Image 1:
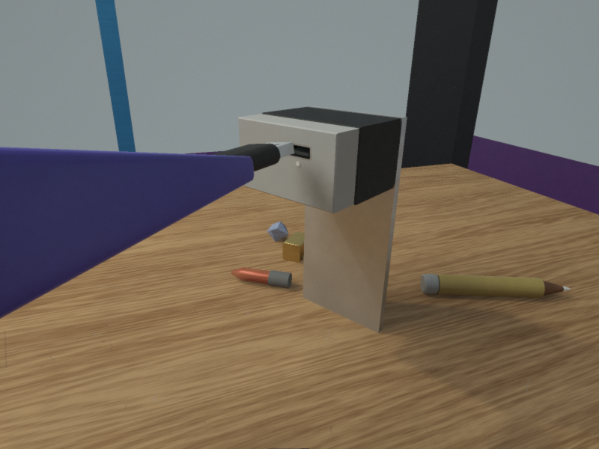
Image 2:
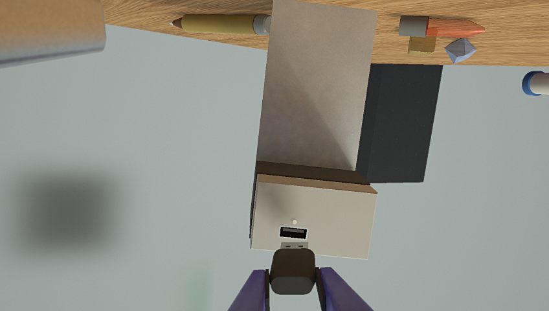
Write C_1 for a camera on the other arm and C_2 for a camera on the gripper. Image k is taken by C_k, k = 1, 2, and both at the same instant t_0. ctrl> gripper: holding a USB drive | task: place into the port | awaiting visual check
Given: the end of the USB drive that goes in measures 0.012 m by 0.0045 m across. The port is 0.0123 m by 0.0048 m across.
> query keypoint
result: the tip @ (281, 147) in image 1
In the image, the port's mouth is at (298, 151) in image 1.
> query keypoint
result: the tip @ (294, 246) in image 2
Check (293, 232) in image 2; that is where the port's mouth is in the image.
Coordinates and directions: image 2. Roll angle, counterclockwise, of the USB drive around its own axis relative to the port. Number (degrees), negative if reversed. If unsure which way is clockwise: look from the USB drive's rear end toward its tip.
9
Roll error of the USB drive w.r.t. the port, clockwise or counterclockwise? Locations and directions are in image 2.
counterclockwise
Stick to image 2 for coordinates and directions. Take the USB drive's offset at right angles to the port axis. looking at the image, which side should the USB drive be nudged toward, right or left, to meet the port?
right
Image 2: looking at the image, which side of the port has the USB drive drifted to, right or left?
left
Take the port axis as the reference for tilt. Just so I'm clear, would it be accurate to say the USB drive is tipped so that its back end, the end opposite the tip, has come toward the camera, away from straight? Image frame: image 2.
Yes
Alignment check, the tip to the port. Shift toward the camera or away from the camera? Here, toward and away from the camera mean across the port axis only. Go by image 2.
toward
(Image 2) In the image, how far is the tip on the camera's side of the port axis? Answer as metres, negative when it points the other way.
-0.003
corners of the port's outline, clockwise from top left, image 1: (287, 143), (310, 147), (309, 159), (287, 154)
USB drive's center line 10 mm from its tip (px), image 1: (265, 152)
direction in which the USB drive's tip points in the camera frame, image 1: [0.55, -0.33, 0.77]
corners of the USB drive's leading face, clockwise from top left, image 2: (281, 242), (308, 241), (308, 251), (281, 252)
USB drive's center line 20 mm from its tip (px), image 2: (293, 264)
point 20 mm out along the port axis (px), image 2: (297, 248)
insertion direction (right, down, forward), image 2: [-0.04, -0.16, 0.99]
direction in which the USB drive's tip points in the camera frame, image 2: [0.07, -0.13, 0.99]
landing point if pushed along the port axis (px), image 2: (292, 238)
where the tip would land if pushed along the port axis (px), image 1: (298, 144)
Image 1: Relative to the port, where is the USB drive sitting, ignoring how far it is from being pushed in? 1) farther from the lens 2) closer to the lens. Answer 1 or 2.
2
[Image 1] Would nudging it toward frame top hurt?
Yes
